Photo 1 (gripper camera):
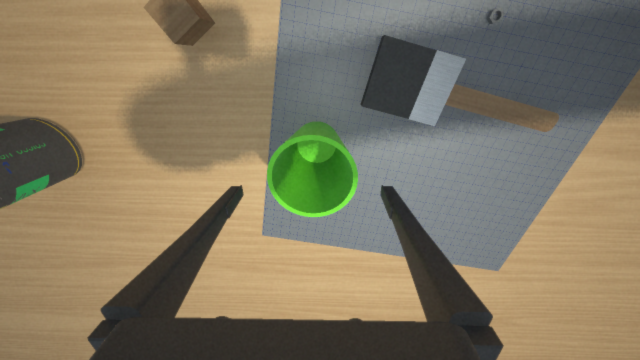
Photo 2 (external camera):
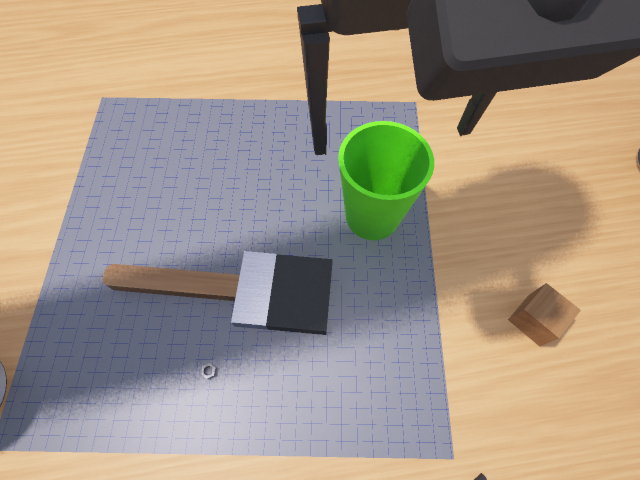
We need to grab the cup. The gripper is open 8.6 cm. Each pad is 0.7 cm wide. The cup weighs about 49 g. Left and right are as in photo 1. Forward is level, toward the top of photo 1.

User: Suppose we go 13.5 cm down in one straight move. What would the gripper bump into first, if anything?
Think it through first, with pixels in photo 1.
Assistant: Path of the gripper's tip: [311, 190] to [318, 132]
Height above the table: 10.8 cm to -2.7 cm
After 10.9 cm, a finger hits the table at [360, 135].
Answer: The table
